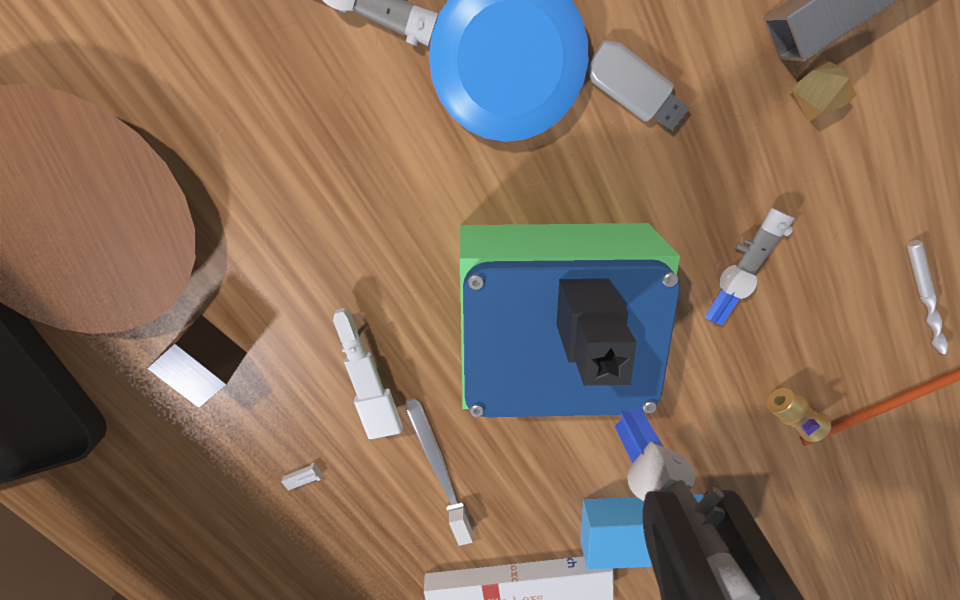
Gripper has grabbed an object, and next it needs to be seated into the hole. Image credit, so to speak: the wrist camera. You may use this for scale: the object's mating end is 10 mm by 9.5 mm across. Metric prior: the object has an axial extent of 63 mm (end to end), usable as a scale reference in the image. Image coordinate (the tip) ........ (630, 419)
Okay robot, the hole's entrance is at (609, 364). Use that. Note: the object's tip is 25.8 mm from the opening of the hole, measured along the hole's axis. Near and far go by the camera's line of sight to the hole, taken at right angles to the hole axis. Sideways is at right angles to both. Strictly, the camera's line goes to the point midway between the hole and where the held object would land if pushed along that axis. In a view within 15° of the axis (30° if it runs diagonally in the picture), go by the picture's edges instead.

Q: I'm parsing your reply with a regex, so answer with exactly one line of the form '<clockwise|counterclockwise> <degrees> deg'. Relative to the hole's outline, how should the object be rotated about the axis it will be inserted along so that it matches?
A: counterclockwise 28.4 deg
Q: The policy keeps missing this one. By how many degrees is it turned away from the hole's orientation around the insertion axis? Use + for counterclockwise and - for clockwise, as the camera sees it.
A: -28.4°
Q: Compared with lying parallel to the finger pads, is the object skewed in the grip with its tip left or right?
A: Left
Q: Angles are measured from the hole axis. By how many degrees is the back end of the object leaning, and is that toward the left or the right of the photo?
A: 3.3°, toward the right.
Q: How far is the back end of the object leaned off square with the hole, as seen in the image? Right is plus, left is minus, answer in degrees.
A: 3.3°
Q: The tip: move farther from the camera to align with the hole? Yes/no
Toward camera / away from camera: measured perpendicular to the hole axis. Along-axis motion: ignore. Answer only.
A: No
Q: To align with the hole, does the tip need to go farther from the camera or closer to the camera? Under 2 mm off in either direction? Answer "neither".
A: Closer
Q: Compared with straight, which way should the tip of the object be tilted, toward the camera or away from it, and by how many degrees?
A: Away from the camera, 1.7°
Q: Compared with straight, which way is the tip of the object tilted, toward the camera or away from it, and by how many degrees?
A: Toward the camera, 1.7°
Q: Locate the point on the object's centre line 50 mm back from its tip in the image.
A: (705, 560)
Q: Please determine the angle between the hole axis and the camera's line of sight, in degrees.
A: 35.4°
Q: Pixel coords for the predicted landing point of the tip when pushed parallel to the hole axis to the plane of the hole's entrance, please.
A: (609, 371)
